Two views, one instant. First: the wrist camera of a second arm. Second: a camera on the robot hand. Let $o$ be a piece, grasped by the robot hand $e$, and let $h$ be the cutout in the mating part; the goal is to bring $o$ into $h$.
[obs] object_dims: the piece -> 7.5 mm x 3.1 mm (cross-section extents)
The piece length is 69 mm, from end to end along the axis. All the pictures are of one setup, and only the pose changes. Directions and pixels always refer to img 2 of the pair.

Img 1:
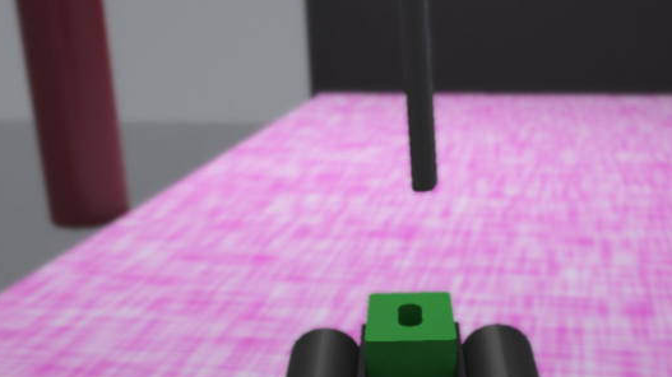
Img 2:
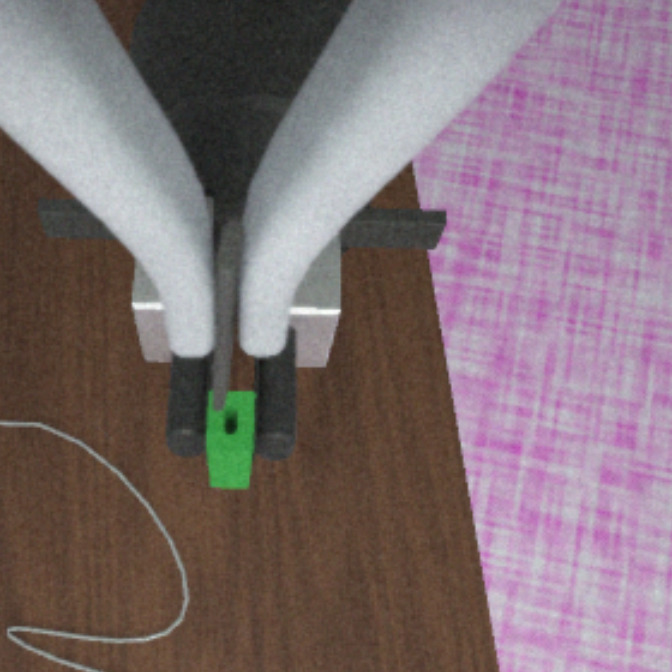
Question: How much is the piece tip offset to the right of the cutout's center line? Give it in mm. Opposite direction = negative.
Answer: -2.6
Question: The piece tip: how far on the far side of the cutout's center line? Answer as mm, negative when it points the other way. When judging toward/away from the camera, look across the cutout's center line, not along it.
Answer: -0.8
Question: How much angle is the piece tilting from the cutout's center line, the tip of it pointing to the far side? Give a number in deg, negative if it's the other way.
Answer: 6
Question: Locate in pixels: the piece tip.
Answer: [220, 396]
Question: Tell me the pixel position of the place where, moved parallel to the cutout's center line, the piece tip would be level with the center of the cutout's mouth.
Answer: [221, 423]
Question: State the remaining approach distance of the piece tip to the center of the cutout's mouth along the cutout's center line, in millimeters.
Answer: 18.6 mm

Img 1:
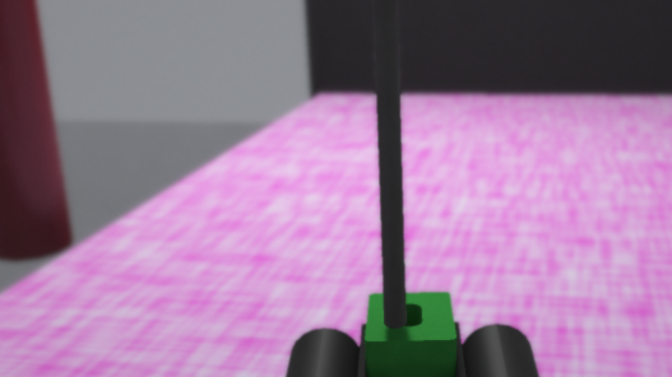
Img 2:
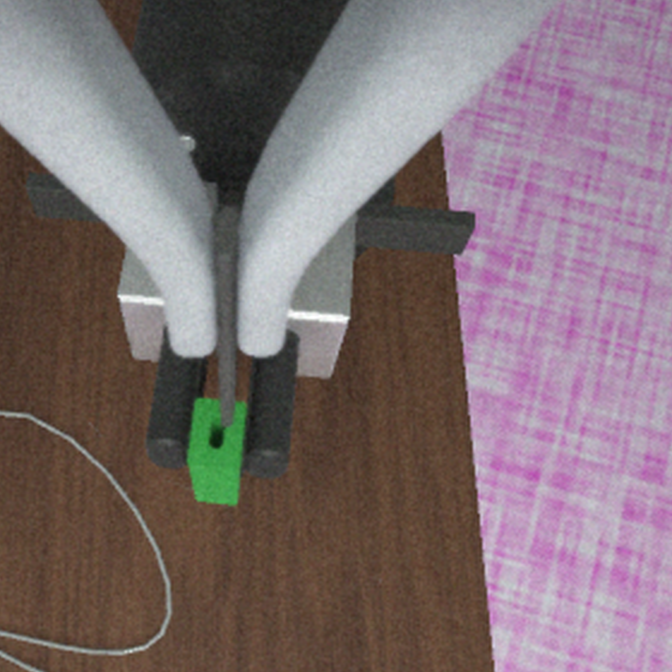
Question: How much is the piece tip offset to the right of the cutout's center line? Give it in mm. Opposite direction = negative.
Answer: 2.7
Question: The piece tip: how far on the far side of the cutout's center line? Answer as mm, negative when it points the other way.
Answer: 4.5
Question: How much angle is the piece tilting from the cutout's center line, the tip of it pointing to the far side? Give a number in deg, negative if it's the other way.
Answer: 0
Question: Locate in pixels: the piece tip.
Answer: [228, 412]
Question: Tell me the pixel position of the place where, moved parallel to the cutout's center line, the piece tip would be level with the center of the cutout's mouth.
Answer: [228, 415]
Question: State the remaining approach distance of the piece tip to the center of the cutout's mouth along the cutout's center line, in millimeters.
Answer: 1.8 mm

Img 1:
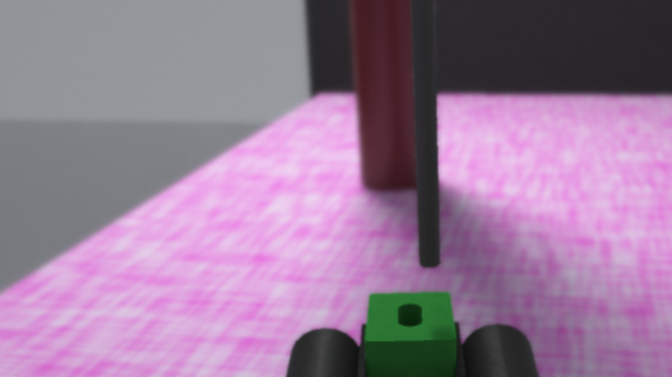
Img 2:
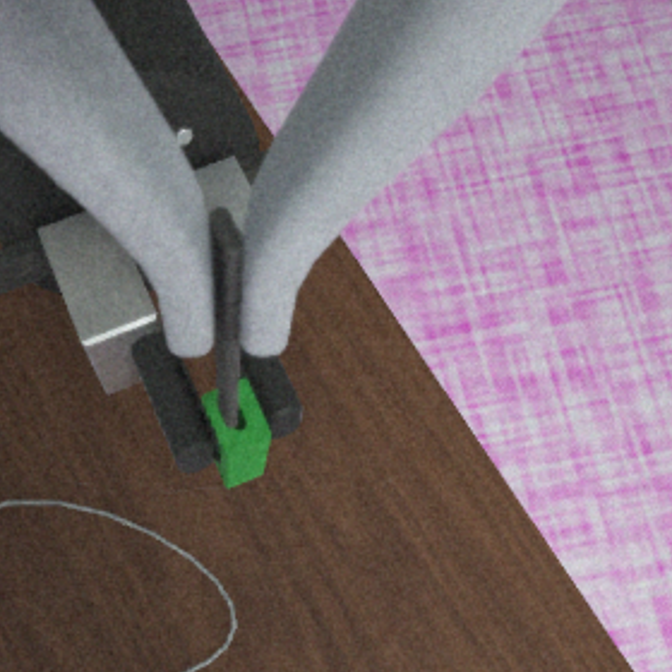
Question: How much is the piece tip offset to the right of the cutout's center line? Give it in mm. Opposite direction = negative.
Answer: -2.2
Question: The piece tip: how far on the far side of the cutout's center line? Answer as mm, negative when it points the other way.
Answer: -2.4
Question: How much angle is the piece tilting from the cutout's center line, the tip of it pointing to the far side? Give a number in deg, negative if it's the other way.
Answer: -2
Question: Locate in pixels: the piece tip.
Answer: [227, 414]
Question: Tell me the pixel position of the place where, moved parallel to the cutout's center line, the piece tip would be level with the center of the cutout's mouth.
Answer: [227, 425]
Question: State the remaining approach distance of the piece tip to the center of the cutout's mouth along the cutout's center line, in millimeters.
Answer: 8.1 mm
